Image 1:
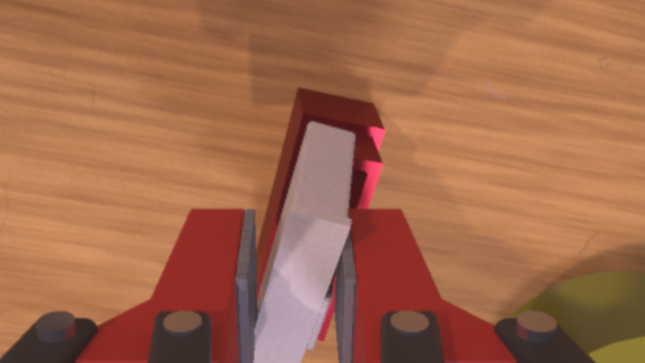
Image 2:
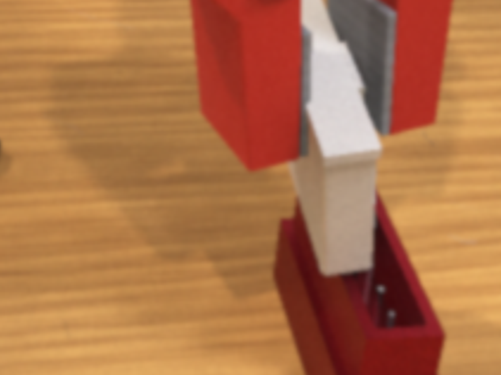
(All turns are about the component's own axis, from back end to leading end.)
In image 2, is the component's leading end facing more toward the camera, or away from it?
away
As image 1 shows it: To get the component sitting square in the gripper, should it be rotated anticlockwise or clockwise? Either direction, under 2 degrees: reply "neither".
anticlockwise
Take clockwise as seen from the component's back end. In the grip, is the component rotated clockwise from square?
yes
